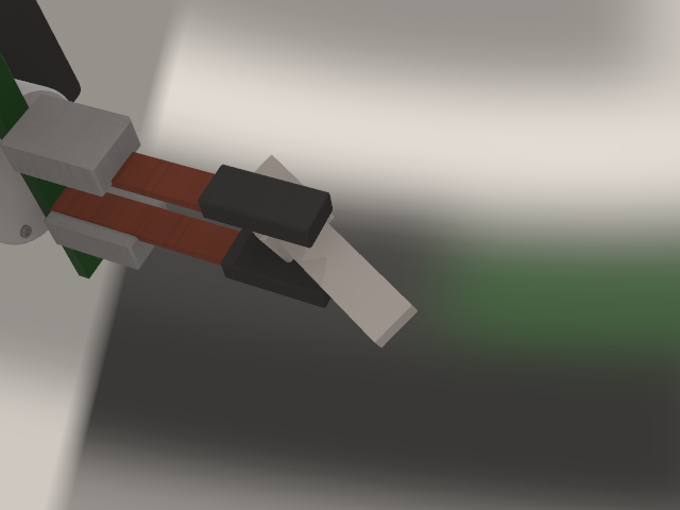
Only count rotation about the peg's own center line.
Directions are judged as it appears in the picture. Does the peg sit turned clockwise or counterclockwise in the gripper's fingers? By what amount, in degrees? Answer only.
21° counterclockwise
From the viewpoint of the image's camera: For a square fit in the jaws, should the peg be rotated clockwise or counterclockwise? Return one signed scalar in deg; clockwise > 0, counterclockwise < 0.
21
